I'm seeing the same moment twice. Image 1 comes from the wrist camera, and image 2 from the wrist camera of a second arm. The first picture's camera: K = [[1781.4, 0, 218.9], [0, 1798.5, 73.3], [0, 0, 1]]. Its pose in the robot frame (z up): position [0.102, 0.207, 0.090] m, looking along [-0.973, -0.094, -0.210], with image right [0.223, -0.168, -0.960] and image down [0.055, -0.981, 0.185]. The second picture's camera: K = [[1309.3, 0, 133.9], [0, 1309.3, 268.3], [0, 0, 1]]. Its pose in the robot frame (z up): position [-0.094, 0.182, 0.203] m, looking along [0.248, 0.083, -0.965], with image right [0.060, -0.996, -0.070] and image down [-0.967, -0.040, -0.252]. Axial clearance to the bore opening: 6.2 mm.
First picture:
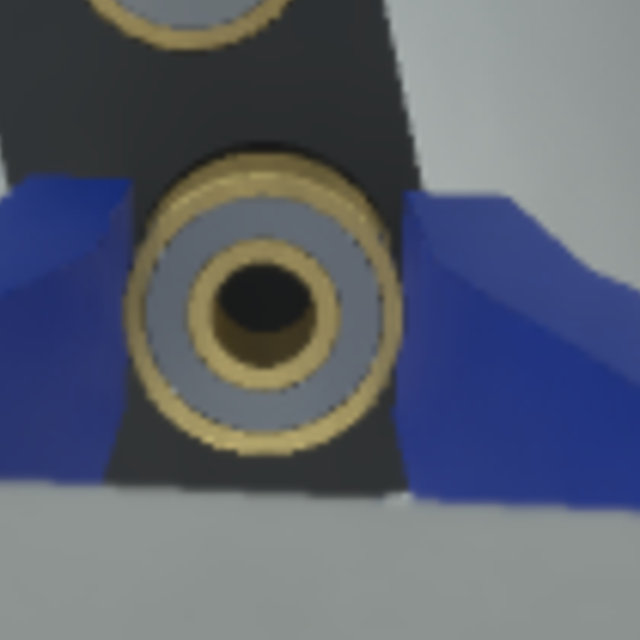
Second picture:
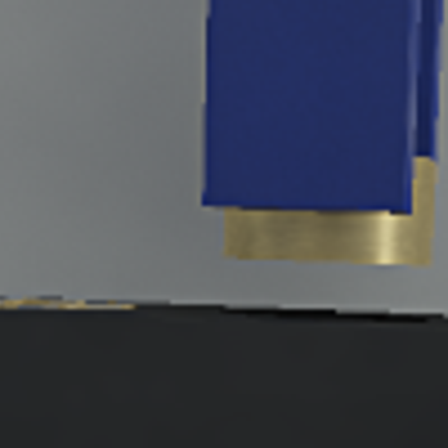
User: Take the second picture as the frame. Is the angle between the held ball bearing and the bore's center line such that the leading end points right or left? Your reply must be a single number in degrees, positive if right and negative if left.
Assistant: 0

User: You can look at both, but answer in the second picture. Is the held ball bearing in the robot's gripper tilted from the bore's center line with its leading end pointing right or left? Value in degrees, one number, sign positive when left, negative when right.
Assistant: 0
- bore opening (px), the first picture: (264, 270)
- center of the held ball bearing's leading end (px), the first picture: (264, 284)
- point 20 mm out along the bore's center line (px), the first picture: (262, 320)
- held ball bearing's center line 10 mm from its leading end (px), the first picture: (263, 309)
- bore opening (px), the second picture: (324, 314)
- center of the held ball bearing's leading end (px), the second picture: (326, 262)
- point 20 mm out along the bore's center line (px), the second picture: (331, 142)
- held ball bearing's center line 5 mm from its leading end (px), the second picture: (327, 219)
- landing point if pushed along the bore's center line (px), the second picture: (323, 314)
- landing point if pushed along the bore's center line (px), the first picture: (265, 269)
